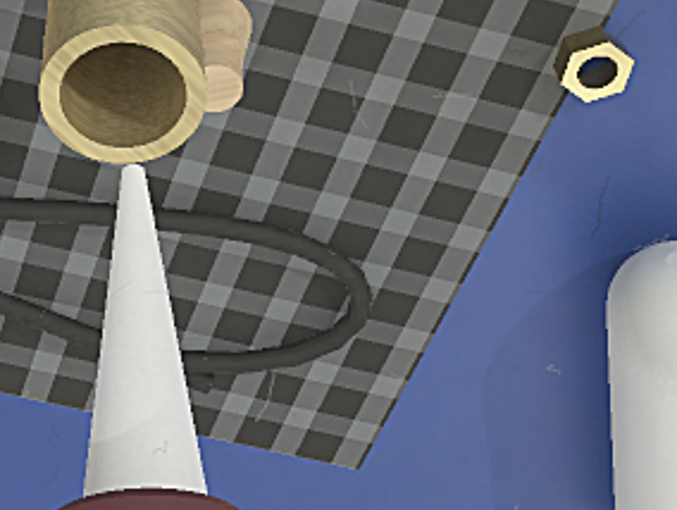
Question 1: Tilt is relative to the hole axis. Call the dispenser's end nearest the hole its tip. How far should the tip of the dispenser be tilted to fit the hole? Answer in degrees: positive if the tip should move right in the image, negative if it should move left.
+2°
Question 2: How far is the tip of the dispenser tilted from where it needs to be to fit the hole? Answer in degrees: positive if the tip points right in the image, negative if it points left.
-2°
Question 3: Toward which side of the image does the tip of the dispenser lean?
Left
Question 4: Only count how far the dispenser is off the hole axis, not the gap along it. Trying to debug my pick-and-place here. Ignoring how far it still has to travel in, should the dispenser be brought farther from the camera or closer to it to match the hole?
Closer
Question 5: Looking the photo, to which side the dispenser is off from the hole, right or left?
Right
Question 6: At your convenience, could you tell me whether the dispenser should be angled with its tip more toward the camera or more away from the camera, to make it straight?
Away
